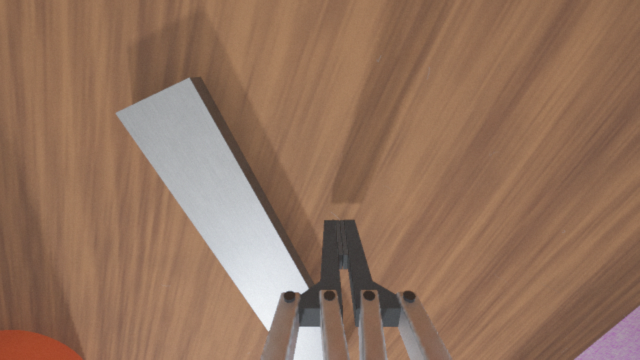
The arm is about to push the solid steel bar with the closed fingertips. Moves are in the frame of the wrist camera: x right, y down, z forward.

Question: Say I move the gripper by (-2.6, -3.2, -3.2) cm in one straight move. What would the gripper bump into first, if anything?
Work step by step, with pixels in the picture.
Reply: Path of the gripper's tip: (339, 226) to (289, 170)
Height above the table: 0.7 cm to 2.4 cm
Nothing is in the way.
Answer: Nothing
